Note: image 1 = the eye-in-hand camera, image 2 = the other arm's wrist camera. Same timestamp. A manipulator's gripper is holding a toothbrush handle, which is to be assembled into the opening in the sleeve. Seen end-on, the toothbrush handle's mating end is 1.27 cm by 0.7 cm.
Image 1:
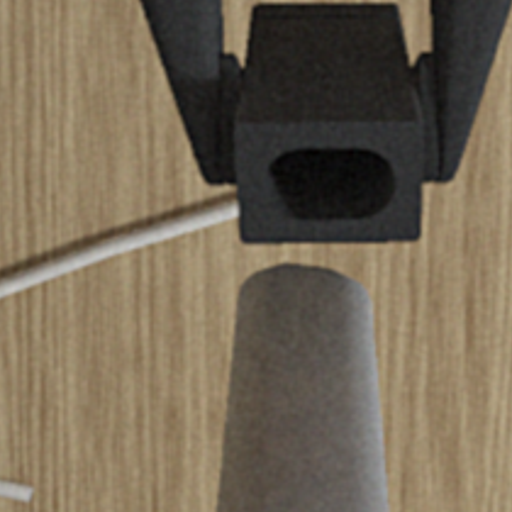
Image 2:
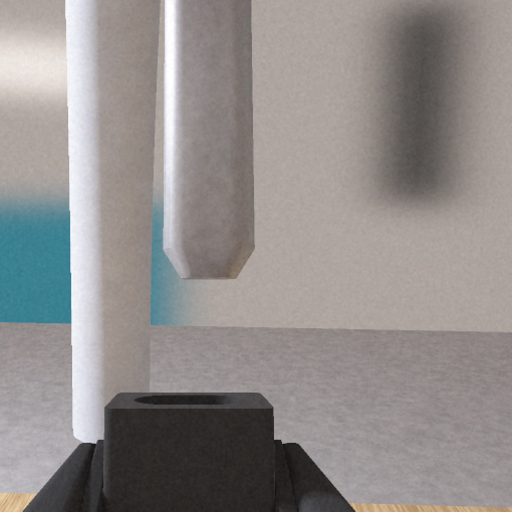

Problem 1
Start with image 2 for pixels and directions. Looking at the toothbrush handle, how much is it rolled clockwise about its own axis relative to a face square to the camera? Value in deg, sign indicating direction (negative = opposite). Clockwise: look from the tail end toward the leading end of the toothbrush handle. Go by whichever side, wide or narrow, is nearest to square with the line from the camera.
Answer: +7
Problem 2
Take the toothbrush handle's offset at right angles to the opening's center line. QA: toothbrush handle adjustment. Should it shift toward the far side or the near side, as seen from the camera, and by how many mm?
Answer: Near side, 3 mm
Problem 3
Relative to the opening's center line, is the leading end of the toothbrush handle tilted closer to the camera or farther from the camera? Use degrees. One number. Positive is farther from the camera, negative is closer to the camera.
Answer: 0
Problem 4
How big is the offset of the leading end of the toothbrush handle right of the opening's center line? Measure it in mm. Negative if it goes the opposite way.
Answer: +3
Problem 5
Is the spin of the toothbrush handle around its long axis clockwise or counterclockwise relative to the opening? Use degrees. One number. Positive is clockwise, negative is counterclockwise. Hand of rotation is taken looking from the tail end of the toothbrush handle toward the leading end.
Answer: +9
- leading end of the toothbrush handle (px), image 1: (304, 283)
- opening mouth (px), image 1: (329, 184)
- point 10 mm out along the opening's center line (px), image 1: (331, 225)
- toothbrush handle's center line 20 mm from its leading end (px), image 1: (303, 397)
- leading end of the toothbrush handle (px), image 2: (208, 278)
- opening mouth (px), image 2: (189, 399)
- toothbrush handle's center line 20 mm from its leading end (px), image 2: (208, 137)
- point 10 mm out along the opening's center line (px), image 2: (189, 320)
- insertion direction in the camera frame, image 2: [0.00, 0.99, -0.12]
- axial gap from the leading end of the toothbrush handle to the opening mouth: 16 mm
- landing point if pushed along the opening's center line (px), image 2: (209, 395)
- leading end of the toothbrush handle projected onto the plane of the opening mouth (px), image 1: (305, 214)
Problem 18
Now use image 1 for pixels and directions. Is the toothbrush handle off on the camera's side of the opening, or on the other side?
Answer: the other side
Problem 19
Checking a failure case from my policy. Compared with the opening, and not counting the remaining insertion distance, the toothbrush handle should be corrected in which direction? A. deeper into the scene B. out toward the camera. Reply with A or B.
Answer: B
